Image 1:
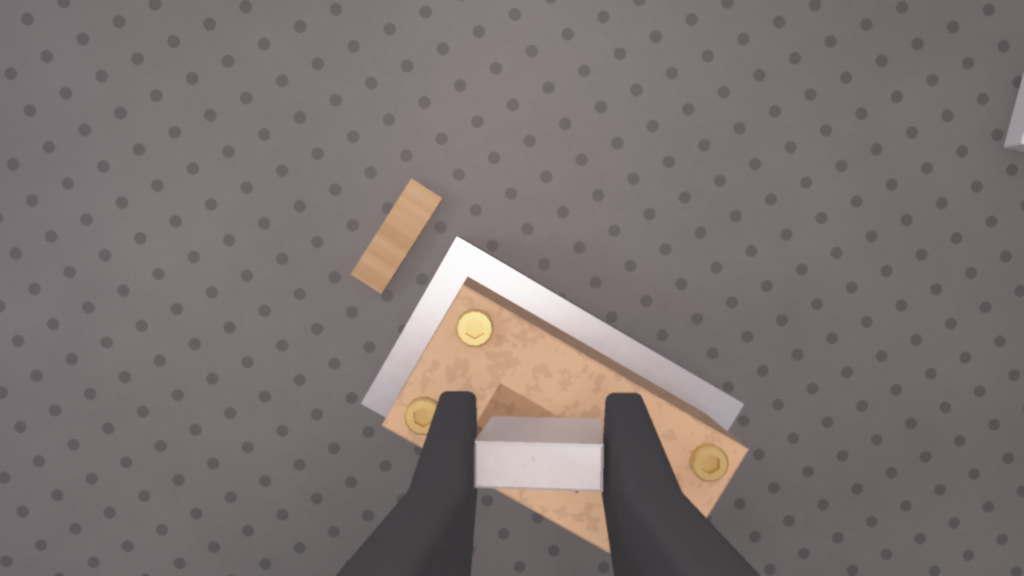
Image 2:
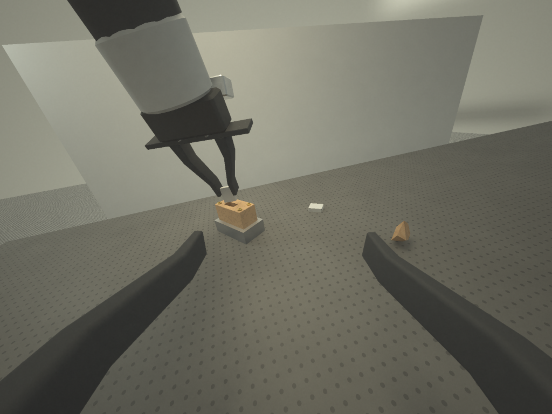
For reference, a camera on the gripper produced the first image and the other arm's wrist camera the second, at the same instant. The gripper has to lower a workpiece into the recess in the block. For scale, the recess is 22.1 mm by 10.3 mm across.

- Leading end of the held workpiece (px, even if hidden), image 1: (545,436)
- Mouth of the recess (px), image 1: (539,438)
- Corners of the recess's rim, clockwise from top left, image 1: (499,382), (607,444), (577,493), (470,432)
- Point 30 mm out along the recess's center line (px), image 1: (553,495)
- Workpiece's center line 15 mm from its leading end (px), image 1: (541,454)
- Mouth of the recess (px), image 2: (230,204)
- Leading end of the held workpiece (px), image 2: (231,201)
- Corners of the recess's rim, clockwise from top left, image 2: (223,204), (229,201), (238,204), (232,207)
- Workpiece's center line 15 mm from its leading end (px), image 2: (227,191)
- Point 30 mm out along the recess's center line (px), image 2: (226,185)
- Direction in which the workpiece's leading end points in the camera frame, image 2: [0.23, 0.90, 0.36]
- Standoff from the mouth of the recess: 4.5 mm
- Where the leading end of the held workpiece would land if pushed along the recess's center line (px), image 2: (231,203)
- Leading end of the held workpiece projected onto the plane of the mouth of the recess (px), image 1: (544,430)

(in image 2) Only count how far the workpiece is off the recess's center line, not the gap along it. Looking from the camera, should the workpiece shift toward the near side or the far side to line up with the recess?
Near side

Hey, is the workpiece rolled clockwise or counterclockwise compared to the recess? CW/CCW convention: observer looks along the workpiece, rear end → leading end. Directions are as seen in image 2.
Counterclockwise

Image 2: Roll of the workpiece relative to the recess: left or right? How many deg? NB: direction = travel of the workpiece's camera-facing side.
30.0° right

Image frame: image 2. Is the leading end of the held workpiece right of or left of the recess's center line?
Right

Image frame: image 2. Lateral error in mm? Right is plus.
1.5 mm

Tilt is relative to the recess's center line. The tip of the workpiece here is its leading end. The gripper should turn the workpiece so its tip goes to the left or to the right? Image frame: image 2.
So the tip goes to the left.

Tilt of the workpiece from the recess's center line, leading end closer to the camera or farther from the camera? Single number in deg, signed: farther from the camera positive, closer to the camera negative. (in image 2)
-7.1

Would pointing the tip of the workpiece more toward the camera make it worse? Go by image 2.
Yes

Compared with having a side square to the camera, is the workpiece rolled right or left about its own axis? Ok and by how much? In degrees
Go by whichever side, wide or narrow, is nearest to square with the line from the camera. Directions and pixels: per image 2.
Can't tell exactly from this view: probably between 40.0° left and 3.0° left. A closer look or another angle would help.

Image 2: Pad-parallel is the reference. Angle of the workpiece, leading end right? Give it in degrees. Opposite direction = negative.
4.9

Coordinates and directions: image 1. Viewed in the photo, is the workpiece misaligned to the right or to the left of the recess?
Right

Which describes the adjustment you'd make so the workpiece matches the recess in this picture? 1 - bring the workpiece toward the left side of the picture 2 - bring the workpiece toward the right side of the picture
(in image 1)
1

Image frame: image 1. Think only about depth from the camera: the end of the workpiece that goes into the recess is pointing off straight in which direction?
Away from the camera
